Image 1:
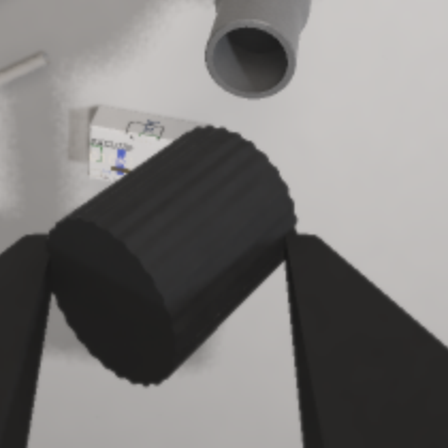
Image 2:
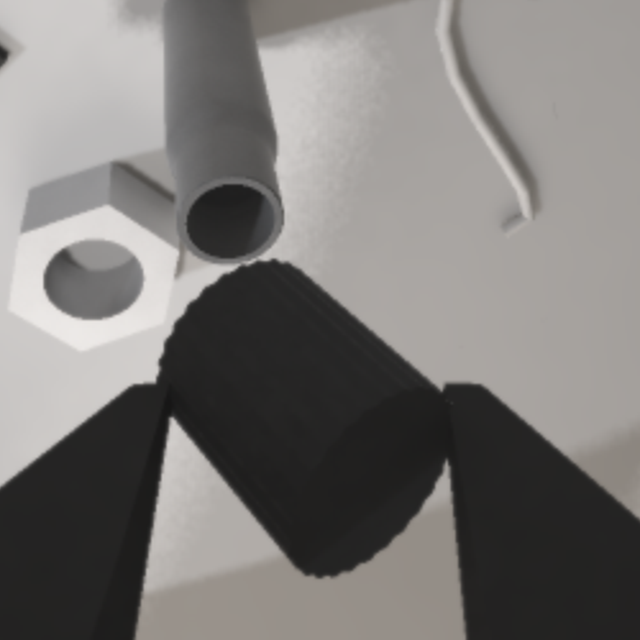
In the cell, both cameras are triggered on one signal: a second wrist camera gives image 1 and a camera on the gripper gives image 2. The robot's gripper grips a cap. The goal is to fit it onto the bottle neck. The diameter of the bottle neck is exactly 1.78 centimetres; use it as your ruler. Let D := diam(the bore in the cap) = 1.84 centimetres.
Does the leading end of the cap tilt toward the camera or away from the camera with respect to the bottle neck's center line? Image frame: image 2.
toward
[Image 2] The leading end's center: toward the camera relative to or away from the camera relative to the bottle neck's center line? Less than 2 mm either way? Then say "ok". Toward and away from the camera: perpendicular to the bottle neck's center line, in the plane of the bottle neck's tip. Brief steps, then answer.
Image 2: leading end at (238, 341), bottle neck at (230, 221)
Image 1: leading end at (231, 197), bottle neck at (249, 60)
Let g be the gap along the axis, d the offset away from image 2's camera, and s the offset to the right in image 2
s ≈ -0.8 mm
In image 2 it looks 15.5 mm out along the axis: 0.56 g + 0.83 d = 15.5
In image 1 it looks 21.3 mm out along the axis: 0.52 g - 0.84 d + 0.18 s = 21.3
Solving: g = 34.2 mm, d = -4.4 mm
So: toward
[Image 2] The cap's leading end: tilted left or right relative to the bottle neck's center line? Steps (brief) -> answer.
Leading end at (238, 341)
20 mm back along its center line: (333, 438)
If it were straight, that would be at (252, 462)
The difference has a component of 84.2 px right
At about 8.75 px/mm, that's 84.2 / 8.75 = 9.6 mm
Its rear end leans asin(9.6 / 20) = 29° that way, so its leading end points left
So: left
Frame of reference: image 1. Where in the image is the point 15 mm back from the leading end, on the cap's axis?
(169, 249)
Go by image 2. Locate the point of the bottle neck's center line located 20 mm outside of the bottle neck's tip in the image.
(240, 300)
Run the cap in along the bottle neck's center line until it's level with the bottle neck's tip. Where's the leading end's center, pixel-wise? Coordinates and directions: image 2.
(223, 199)
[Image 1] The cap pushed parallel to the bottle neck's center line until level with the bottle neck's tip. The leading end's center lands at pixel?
(254, 81)
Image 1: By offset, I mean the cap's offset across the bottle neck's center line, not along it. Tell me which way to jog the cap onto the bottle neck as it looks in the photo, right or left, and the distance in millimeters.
Left, 1.8 millimeters
